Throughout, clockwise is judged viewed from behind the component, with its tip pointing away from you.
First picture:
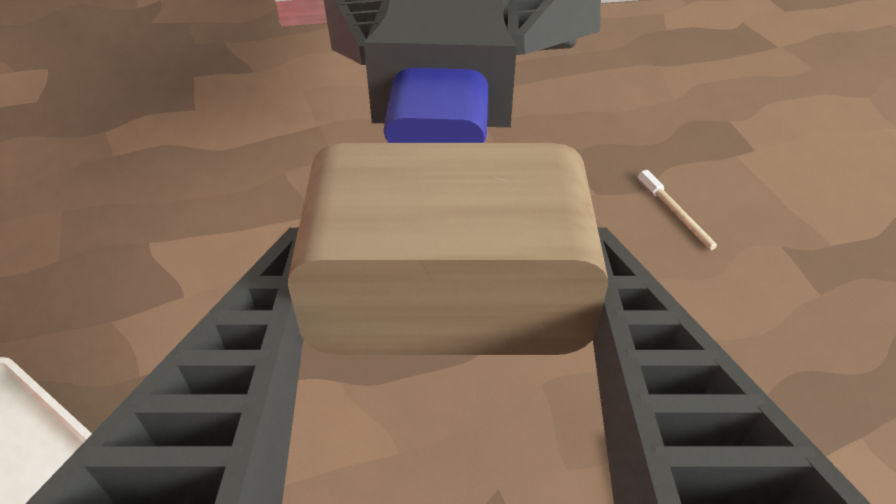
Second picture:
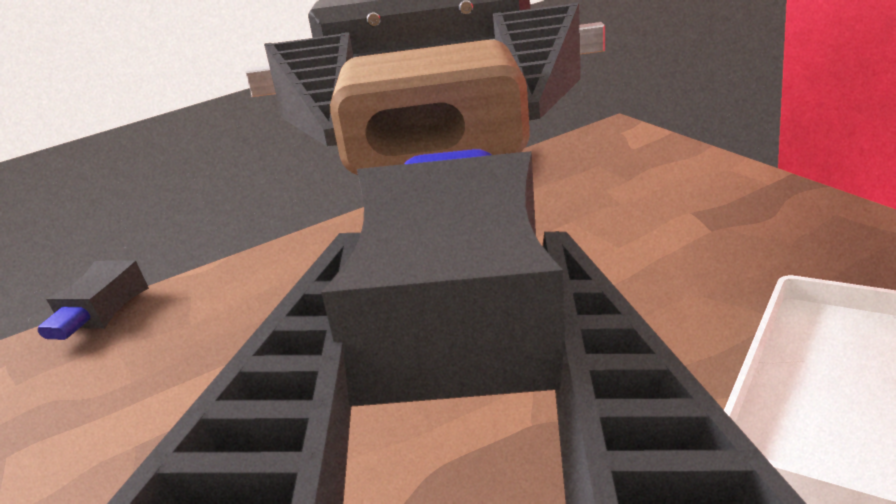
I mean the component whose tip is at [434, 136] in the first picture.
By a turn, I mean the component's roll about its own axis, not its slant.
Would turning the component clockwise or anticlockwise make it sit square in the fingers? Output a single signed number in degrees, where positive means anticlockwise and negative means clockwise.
-6
